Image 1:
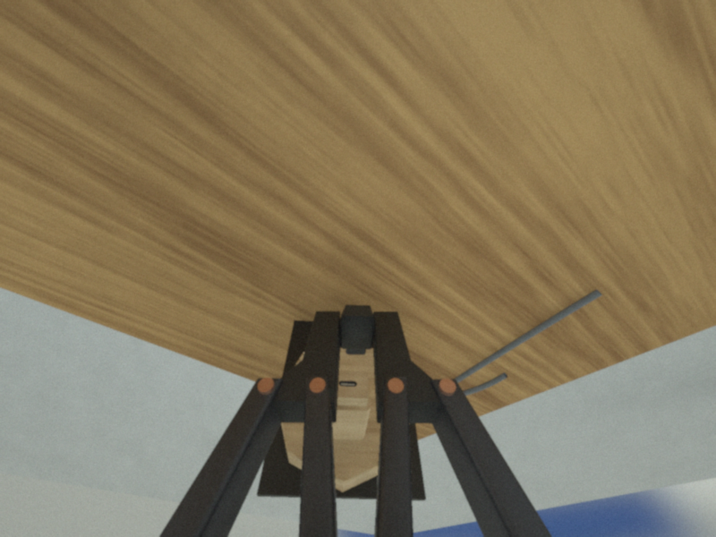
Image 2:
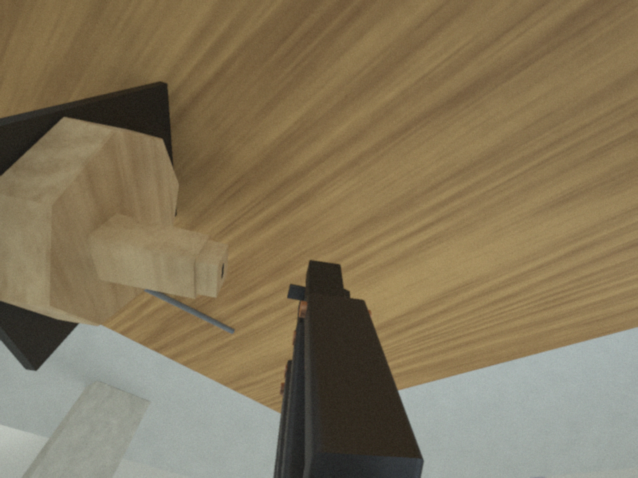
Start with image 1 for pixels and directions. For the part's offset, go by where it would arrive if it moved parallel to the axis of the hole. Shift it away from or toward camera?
Away
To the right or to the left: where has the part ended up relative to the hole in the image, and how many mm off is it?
To the right, 2 mm
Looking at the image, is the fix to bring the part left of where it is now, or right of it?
The fix is to bring it left.
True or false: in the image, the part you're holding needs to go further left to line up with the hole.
True
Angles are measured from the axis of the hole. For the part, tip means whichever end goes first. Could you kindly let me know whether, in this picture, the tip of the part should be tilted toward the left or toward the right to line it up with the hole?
The tip should be tilted toward the left.
